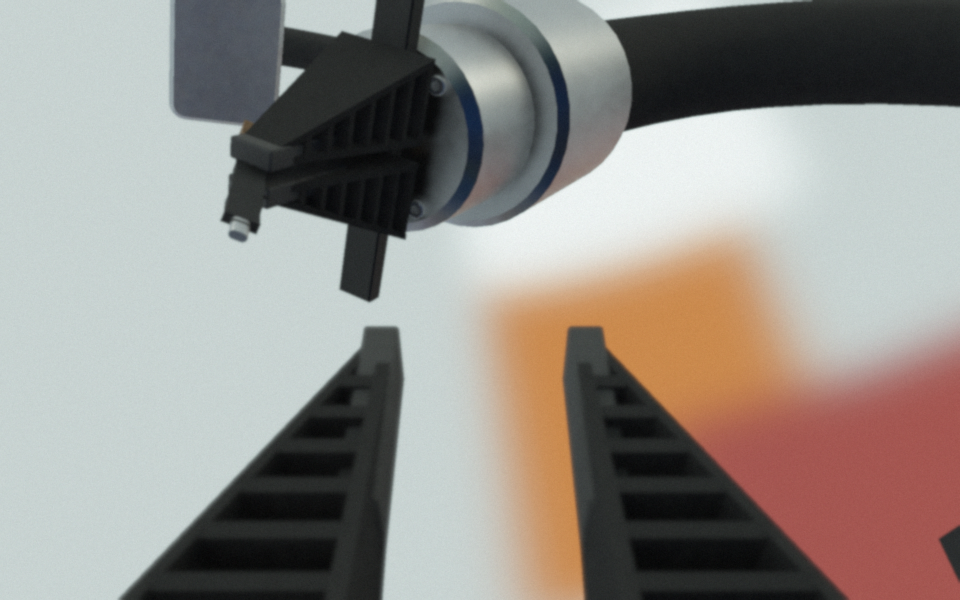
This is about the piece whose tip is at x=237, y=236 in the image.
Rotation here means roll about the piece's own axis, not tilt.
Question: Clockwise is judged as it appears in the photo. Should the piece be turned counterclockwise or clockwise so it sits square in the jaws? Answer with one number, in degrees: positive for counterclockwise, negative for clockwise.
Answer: +17

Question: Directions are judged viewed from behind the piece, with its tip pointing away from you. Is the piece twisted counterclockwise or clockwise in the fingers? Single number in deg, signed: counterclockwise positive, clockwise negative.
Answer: +17

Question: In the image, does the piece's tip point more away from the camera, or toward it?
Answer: toward
